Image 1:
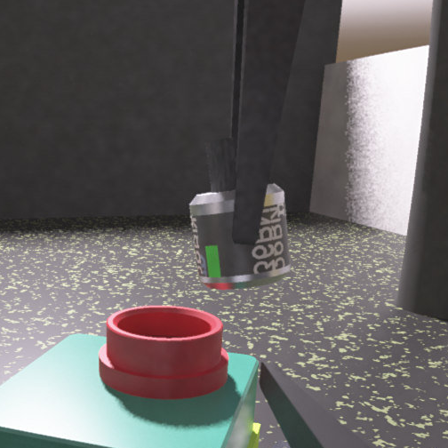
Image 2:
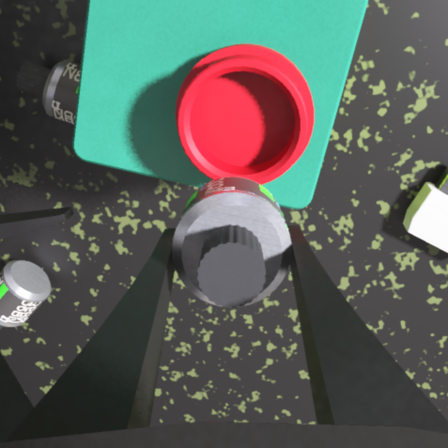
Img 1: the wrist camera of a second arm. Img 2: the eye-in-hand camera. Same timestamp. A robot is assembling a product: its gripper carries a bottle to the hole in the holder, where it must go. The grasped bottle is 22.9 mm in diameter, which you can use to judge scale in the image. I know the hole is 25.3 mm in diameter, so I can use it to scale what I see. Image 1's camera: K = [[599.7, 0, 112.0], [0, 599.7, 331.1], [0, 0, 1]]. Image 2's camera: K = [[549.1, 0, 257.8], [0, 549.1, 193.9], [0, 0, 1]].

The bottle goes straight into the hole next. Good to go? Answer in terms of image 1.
Not yet. Swing the bottle's rear end 10° right and 5° toward the camera, pivoting on its leading end. Move the bottle 20 mm left and 1 mm away from the camera. Then slide it straight in.
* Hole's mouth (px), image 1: [164, 321]
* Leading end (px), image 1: [244, 281]
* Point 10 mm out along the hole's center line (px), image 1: [165, 285]
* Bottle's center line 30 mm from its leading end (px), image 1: [231, 160]
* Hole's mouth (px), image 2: [242, 126]
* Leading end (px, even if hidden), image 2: [232, 224]
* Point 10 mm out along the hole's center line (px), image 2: [238, 136]
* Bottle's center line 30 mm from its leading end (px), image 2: [231, 265]
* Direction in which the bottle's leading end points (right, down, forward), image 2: [-0.04, -0.19, 0.98]
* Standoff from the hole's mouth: 12 mm
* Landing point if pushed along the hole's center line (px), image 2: [236, 205]
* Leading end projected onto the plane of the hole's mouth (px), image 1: [241, 326]
